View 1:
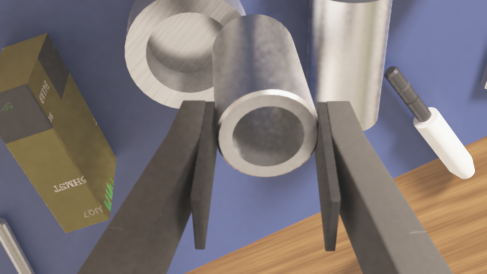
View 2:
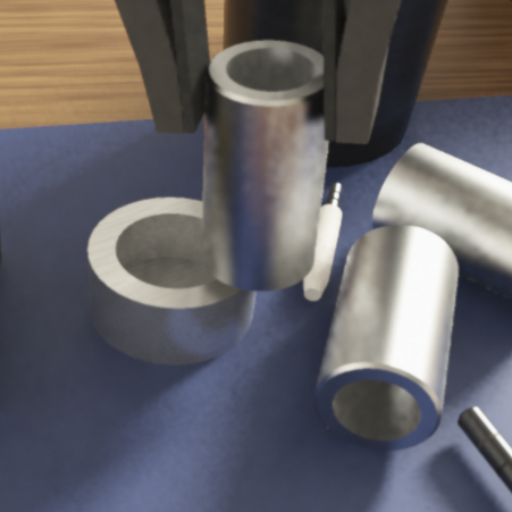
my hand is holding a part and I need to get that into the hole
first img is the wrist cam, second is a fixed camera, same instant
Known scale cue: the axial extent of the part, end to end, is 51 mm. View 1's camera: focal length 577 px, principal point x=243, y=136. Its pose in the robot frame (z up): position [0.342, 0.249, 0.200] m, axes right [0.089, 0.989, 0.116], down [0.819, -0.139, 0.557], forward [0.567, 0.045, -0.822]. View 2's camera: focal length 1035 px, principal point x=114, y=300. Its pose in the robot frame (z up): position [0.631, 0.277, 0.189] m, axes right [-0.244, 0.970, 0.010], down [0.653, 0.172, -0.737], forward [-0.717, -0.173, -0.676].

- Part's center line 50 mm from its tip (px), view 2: x=270, y=75
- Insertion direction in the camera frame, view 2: [-0.01, 0.74, 0.68]
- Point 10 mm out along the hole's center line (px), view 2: x=176, y=218
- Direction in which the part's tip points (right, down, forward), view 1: [-0.06, -0.56, 0.83]
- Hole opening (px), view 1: x=190, y=54
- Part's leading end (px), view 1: x=253, y=53
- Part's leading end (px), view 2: x=257, y=254
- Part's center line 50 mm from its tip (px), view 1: x=267, y=134
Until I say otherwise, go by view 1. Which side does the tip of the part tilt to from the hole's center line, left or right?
Right
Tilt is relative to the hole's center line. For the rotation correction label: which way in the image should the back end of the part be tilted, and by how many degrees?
Right, 2.9°
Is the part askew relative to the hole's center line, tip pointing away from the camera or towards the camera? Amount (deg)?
Away, 0.7°
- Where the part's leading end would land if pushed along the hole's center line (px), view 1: x=252, y=48
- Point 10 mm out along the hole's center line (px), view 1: x=191, y=67
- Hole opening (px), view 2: x=174, y=249
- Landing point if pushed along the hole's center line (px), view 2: x=256, y=265
